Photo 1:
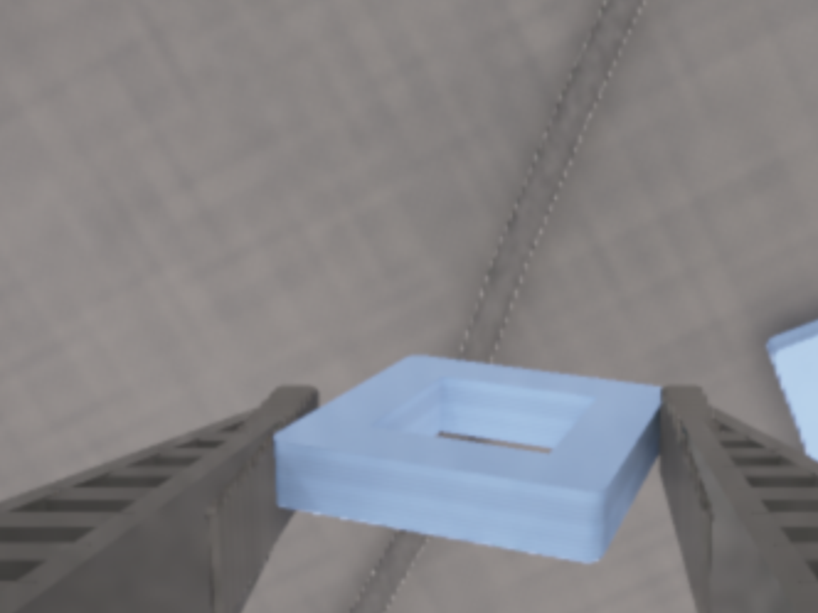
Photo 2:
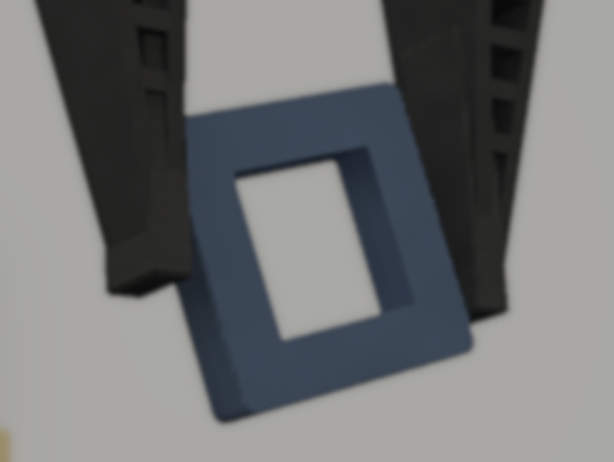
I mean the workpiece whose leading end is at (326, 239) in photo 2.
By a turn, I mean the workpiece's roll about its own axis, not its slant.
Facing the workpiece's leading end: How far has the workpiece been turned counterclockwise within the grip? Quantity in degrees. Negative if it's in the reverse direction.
+16
